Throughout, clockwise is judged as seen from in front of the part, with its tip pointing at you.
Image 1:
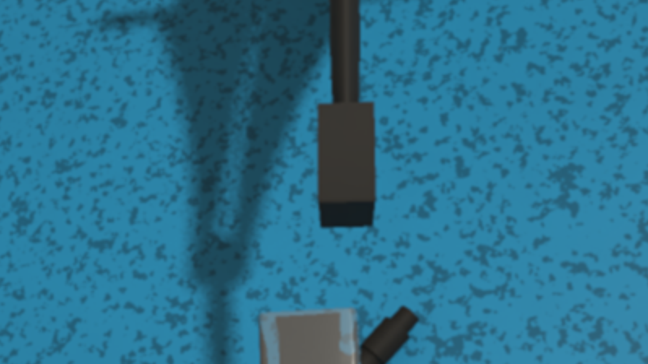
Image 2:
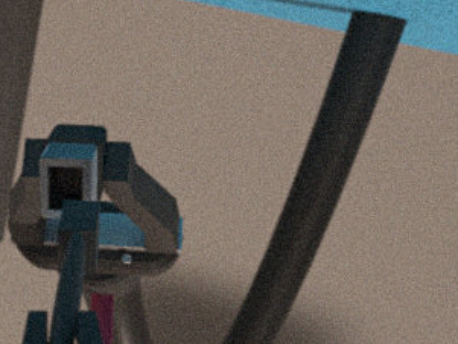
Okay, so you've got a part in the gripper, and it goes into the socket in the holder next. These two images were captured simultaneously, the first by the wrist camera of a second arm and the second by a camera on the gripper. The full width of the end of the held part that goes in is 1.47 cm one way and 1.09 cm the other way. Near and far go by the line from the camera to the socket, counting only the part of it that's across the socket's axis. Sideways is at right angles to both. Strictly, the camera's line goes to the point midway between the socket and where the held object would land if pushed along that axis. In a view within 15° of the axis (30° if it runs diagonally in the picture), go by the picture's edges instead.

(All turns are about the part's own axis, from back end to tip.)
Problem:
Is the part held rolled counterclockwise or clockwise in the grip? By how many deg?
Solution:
1 degree clockwise
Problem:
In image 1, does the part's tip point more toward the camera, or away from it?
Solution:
toward
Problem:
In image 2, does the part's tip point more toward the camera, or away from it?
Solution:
away
